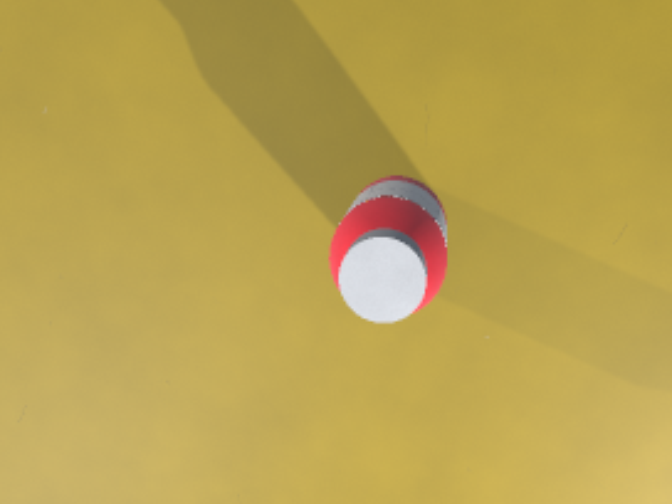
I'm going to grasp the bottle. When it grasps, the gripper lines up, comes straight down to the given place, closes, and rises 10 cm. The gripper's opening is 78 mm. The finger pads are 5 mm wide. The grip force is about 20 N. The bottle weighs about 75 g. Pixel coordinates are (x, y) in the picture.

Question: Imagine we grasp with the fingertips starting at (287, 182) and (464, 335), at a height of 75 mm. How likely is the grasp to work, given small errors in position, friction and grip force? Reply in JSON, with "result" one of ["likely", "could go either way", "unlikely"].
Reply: {"result": "likely"}
